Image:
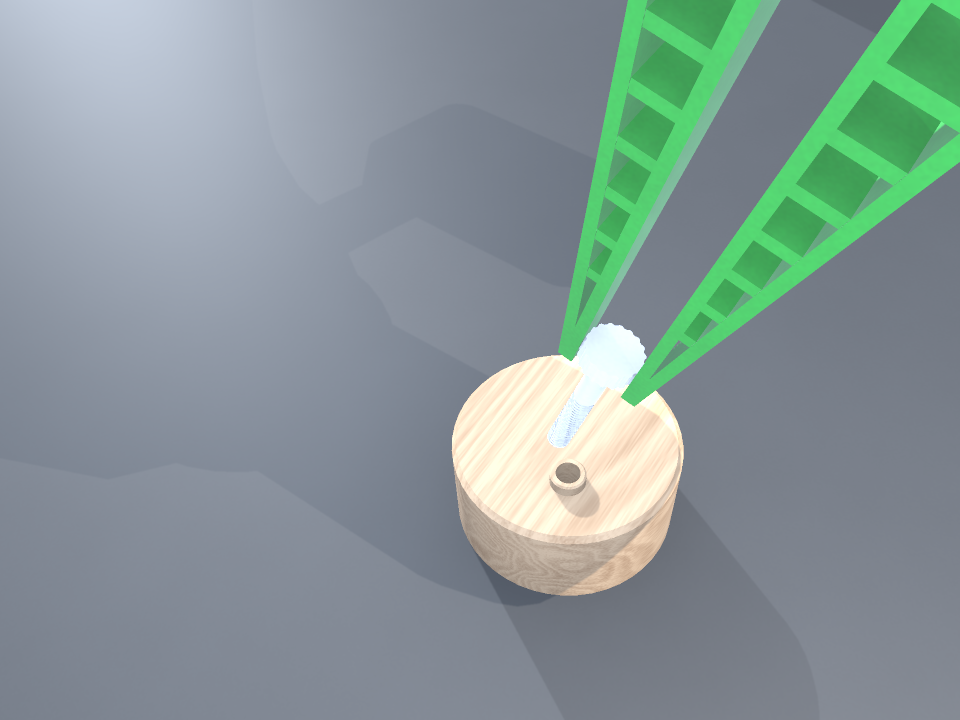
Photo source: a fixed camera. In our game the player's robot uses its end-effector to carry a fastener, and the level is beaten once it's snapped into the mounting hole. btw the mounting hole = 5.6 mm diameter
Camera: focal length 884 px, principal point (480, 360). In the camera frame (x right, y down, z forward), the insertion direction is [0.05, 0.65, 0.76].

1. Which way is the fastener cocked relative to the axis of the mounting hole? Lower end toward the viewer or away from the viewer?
away
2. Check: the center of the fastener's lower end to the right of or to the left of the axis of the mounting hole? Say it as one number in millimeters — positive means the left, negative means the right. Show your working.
Lower end at (558, 438), mounting hole at (568, 472)
Gap along the axis ≈ 12.1 mm
Pushed straight in, it lands at (556, 469)
Its miss has a component of 11.4 px to the left
Scale that way ≈ 4.49 px/mm
Offset = 11.4 / 4.49 = 2.5 mm
=> 2.5
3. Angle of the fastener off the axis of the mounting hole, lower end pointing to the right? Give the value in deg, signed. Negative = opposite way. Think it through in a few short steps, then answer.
Lower end at (558, 438)
30 mm back along its center line: (606, 363)
If it were straight, that would be at (561, 344)
The difference has a component of 46.0 px to the right
At about 5.38 px/mm, that's 46.0 / 5.38 = 8.6 mm
Its top leans asin(8.6 / 30) = 17° that way, so its lower end points to the left
=> -17
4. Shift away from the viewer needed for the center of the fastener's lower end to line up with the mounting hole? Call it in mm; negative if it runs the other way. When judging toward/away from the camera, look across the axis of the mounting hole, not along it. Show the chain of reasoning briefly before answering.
Lower end at (558, 438), mounting hole at (568, 472)
Gap along the axis ≈ 12.1 mm
Pushed straight in, it lands at (556, 469)
Its miss has a component of 2.3 px away from the viewer
Scale that way ≈ 3.75 px/mm
Offset = 2.3 / 3.75 = 0.6 mm
=> -0.6
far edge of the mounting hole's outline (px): (568, 462)
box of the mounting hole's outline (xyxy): [555, 462, 580, 483]
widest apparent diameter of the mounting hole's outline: 25 px
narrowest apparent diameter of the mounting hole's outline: 21 px
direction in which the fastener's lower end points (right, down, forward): [-0.23, 0.54, 0.81]
